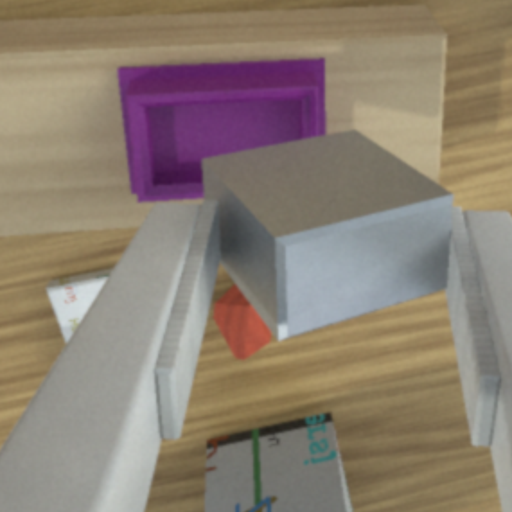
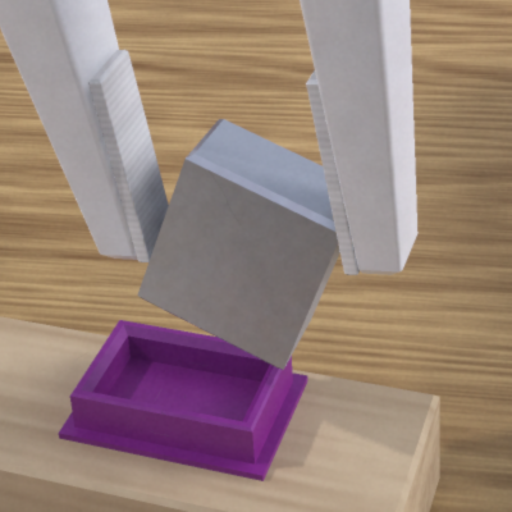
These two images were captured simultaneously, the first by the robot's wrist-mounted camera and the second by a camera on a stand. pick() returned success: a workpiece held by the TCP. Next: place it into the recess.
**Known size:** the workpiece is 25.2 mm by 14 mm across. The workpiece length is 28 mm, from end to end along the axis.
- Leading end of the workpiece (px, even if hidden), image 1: (280, 183)
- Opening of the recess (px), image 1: (226, 146)
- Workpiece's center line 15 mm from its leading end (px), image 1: (324, 223)
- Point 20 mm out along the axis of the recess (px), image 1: (226, 208)
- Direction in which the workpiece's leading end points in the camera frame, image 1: [-0.46, -0.27, 0.85]
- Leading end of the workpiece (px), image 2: (223, 312)
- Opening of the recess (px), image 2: (181, 370)
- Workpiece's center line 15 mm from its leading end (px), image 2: (252, 239)
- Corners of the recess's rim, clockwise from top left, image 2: (127, 330), (271, 355), (241, 415), (91, 386)
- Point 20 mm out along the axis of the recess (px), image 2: (171, 271)
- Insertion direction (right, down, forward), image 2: [0.07, 0.89, 0.46]
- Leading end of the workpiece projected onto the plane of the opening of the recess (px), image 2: (229, 379)
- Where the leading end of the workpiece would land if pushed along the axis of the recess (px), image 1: (276, 143)
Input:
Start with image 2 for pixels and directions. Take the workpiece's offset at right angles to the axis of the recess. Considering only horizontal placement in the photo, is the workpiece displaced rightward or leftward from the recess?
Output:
It's displaced rightward.
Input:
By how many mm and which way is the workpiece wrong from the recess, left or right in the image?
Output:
8 mm right
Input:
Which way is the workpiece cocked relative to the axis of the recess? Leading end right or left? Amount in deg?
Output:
Left, 21°
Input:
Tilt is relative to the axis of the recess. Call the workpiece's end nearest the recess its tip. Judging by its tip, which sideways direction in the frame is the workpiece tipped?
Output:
Left
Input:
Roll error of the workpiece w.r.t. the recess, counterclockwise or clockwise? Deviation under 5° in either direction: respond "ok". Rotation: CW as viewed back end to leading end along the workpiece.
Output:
ok
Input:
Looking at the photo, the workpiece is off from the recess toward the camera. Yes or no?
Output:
Yes
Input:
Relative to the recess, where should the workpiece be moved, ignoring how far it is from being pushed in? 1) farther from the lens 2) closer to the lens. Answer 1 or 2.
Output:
1
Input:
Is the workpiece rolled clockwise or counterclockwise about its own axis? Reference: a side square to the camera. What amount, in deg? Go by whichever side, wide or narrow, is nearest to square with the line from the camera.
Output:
Clockwise, 8°
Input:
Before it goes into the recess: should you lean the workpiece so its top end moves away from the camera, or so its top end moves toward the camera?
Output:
away
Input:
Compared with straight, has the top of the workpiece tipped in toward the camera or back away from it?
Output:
It has tipped 4 degrees in toward the camera.
